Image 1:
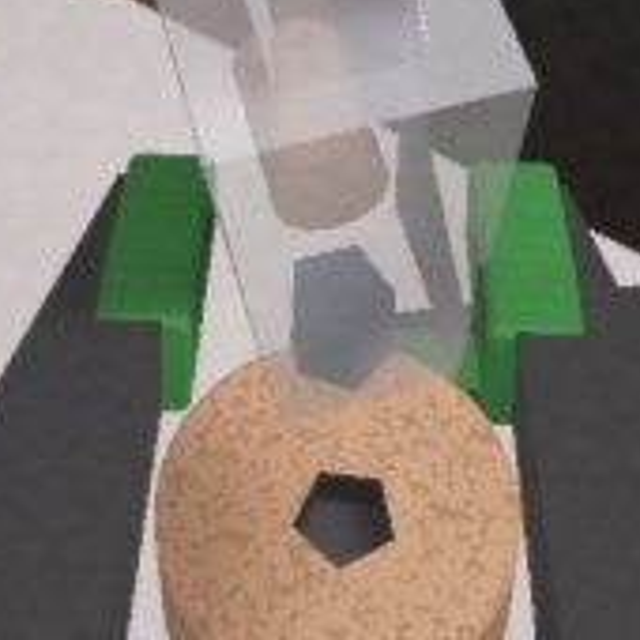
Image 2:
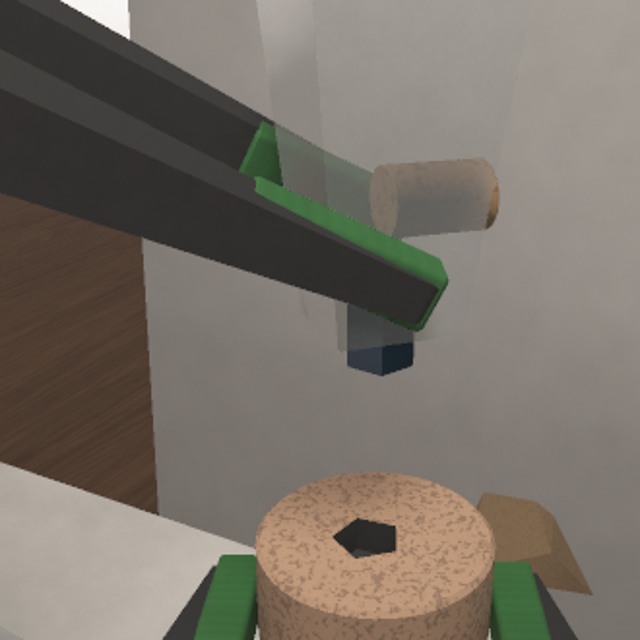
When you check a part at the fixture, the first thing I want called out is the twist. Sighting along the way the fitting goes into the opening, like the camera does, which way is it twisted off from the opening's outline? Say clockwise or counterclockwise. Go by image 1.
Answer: counterclockwise
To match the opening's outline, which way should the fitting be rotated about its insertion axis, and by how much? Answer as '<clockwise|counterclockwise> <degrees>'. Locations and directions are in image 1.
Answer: clockwise 22.5
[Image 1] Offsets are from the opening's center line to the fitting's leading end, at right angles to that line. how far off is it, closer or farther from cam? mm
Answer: farther, 1.2 mm
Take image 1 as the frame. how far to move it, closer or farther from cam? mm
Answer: closer, 1.2 mm
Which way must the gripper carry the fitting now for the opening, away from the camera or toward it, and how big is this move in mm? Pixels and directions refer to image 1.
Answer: Toward the camera, 1.2 mm.
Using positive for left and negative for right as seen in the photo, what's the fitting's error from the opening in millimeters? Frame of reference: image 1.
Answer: +0.6 mm
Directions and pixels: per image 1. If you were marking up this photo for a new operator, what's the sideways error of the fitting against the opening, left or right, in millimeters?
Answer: Left, 0.6 mm
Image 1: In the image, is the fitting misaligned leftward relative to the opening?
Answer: Yes
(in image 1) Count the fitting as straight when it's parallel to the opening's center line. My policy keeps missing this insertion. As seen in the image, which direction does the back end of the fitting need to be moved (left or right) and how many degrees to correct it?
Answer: Right, 2.7 degrees
